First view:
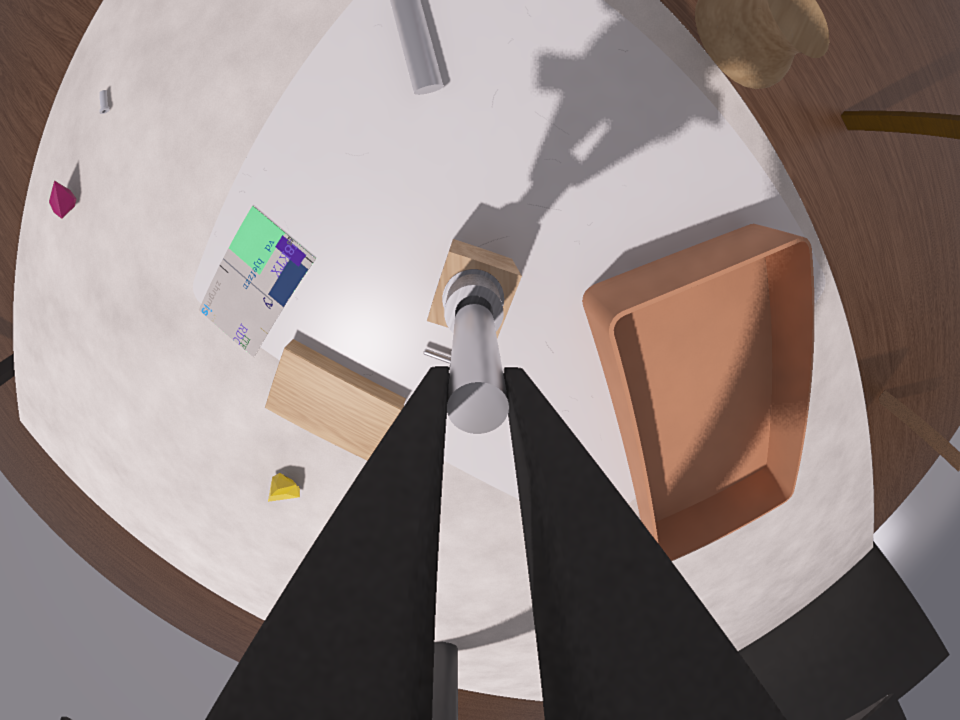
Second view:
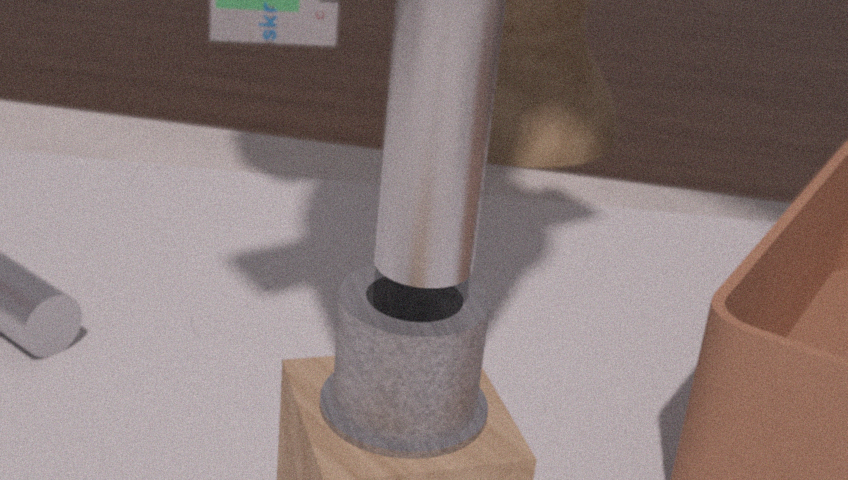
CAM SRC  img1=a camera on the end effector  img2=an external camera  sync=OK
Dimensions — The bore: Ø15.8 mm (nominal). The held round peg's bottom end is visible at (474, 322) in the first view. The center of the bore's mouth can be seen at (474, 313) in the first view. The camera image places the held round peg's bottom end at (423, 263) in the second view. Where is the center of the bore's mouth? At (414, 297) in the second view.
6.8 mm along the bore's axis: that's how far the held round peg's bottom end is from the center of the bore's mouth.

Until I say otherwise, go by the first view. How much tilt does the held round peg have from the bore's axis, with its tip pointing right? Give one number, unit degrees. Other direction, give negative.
0
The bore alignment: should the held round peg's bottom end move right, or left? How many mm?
right, 0.1 mm
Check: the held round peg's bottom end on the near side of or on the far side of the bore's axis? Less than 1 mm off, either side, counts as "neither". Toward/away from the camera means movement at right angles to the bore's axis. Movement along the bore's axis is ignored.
far side
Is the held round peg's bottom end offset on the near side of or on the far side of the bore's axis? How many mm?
far side, 1.4 mm
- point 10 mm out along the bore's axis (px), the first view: (474, 322)
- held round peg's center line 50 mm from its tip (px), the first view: (476, 385)
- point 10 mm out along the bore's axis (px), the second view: (420, 241)
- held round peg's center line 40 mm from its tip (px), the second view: (449, 17)
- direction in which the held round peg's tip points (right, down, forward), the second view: [-0.09, 0.89, 0.45]
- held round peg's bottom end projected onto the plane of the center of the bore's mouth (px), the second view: (419, 301)
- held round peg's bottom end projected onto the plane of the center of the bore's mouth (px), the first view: (473, 317)
